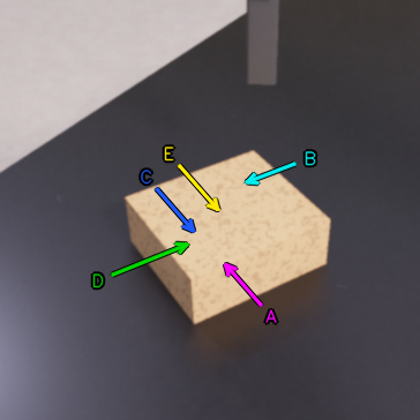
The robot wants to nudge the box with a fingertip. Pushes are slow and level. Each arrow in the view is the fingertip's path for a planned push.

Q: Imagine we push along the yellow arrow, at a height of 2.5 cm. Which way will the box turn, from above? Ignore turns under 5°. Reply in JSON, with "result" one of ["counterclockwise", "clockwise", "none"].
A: {"result": "none"}
